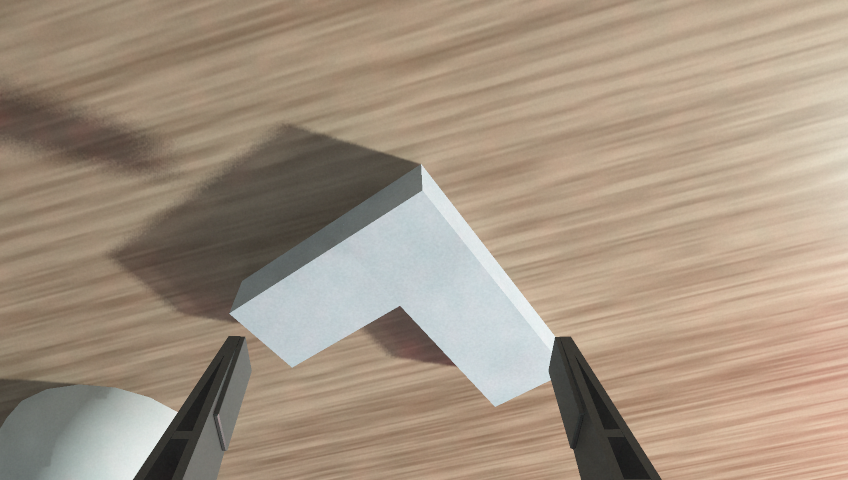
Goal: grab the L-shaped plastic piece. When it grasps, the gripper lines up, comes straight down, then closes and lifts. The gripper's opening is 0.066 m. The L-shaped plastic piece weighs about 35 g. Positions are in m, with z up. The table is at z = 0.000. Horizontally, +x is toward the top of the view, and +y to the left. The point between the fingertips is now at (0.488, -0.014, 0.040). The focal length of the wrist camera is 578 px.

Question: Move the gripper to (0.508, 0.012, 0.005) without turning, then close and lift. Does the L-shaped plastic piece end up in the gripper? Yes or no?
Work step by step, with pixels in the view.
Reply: Open fingertips: (165, 198) and (430, 200)
Their height above the table: 0.005 m
Way in: a finger hits the L-shaped plastic piece at (431, 236).
Answer: No
